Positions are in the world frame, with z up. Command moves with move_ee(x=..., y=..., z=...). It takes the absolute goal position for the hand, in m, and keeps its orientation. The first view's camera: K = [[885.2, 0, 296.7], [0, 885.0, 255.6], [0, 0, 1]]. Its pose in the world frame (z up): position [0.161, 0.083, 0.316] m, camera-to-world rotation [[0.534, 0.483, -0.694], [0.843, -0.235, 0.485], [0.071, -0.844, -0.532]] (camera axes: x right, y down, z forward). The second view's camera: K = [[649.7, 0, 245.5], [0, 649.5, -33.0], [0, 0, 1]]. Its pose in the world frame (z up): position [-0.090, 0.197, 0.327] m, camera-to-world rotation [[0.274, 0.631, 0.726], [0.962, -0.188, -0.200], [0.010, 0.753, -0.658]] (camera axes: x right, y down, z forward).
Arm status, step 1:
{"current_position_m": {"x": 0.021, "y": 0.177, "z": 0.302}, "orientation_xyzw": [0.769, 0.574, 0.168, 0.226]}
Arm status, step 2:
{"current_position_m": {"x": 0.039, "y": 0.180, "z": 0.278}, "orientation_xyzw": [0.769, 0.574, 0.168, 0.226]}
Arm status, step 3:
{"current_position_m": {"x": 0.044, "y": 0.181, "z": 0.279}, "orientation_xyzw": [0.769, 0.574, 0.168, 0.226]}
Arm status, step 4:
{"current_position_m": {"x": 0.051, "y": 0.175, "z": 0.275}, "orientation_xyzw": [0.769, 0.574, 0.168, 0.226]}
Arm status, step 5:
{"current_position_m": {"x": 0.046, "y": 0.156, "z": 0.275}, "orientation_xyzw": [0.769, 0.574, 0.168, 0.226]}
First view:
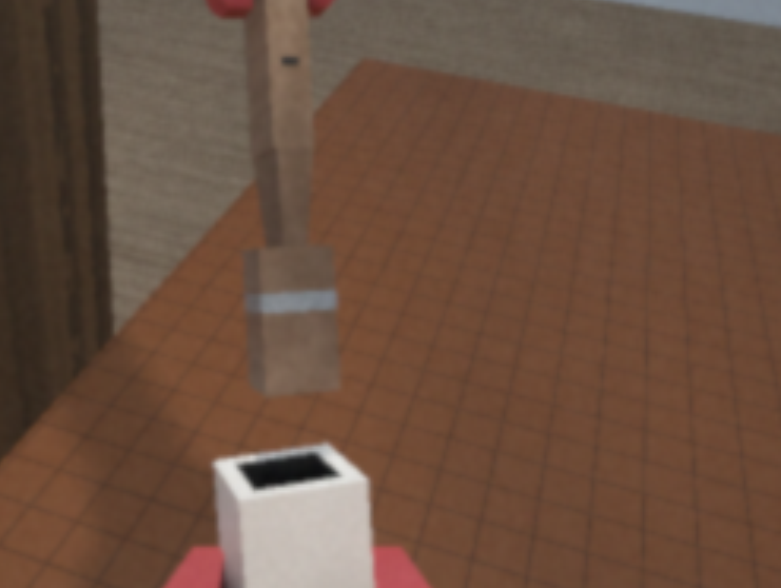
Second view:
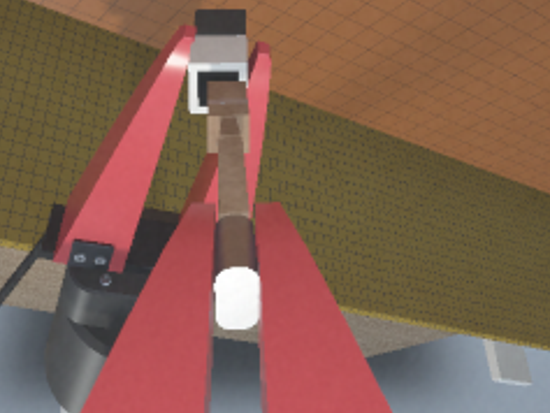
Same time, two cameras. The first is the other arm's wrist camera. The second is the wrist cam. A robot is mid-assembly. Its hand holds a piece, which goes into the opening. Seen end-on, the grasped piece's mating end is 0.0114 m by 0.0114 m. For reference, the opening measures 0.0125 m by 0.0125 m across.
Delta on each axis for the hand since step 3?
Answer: {"x": 0.002, "y": -0.025, "z": -0.004}
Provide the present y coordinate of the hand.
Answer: 0.156
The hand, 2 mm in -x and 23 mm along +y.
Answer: move_ee(x=0.044, y=0.179, z=0.275)
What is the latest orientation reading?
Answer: [0.769, 0.574, 0.168, 0.226]
